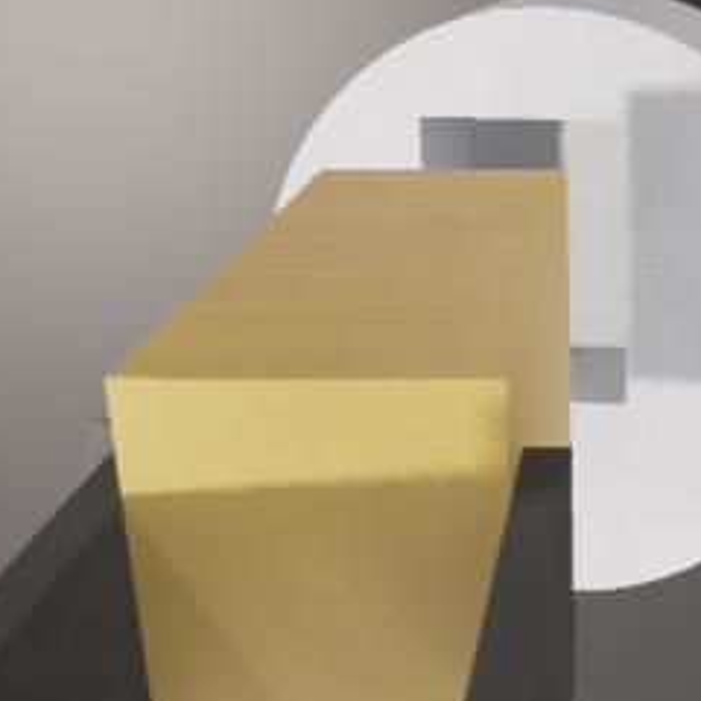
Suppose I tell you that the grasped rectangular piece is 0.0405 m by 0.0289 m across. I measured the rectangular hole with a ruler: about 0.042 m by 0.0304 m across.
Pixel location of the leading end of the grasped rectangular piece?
(452, 337)
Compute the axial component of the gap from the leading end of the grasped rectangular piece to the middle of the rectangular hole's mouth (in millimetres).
46 mm
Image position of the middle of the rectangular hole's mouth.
(525, 264)
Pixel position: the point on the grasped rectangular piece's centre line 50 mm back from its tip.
(390, 483)
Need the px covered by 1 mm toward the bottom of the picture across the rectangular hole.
6.7
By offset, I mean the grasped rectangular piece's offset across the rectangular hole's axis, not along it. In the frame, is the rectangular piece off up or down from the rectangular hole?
up
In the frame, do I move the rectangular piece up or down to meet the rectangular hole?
down
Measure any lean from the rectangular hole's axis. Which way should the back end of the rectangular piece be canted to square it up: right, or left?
It should be canted left.
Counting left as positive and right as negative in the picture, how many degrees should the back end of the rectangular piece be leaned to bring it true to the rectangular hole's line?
8°
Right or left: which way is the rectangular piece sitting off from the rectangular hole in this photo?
right
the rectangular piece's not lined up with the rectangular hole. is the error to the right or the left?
to the right
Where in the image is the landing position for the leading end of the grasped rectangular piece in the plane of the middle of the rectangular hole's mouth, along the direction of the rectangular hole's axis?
(533, 251)
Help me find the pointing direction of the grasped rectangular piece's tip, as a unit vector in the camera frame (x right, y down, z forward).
[0.03, -0.43, 0.90]
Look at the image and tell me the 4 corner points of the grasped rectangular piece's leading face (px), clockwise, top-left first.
(321, 169), (567, 169), (572, 492), (347, 490)
